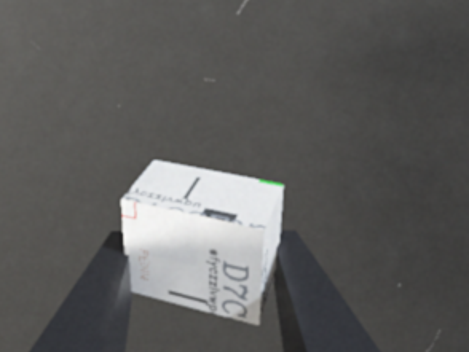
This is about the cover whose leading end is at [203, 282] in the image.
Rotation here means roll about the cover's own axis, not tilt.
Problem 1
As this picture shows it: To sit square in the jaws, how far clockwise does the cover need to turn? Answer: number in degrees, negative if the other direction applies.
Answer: -19
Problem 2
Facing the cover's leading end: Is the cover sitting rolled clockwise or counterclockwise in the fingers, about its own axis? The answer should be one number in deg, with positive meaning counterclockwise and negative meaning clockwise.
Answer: +19
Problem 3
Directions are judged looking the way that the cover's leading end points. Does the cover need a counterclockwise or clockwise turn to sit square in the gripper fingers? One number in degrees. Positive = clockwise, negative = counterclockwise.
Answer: -19
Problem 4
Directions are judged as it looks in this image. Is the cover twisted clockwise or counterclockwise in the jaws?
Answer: Clockwise
